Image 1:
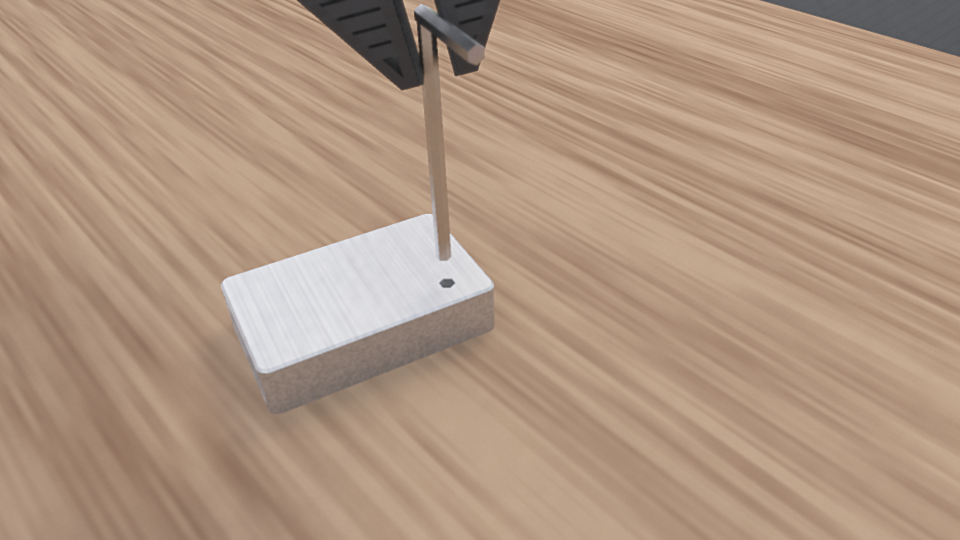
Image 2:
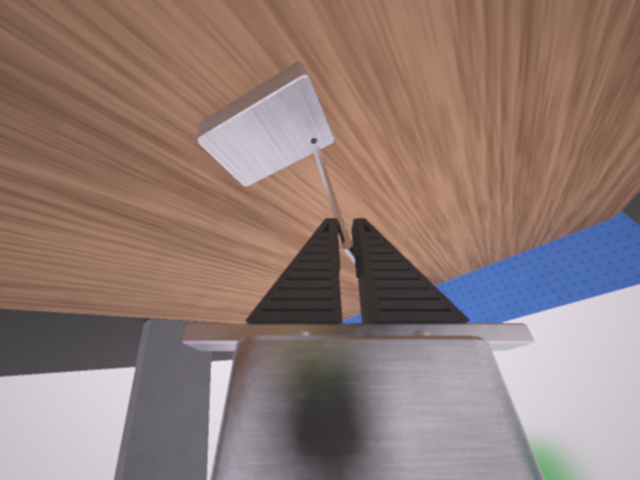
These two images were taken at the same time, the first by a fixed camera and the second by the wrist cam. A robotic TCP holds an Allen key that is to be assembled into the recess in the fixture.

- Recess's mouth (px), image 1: [447, 283]
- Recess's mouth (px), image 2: [313, 141]
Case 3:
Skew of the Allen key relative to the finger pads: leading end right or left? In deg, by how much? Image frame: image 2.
Left, 12°
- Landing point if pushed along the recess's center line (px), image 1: [445, 280]
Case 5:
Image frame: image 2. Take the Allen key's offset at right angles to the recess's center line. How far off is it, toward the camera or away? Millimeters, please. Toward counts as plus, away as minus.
+1.2 mm
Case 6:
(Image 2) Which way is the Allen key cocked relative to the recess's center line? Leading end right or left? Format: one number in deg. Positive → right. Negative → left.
0
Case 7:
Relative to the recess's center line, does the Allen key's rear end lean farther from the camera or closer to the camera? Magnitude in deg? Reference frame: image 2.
0°
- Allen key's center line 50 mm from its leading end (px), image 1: [431, 92]
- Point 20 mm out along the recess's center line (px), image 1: [443, 226]
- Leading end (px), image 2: [316, 148]
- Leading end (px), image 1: [443, 257]
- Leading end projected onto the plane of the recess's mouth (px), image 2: [313, 139]
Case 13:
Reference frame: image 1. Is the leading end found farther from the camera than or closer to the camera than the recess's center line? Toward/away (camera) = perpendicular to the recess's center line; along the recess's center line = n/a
Farther
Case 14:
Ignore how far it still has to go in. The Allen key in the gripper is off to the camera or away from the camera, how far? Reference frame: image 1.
Away from the camera, 1.1 mm.
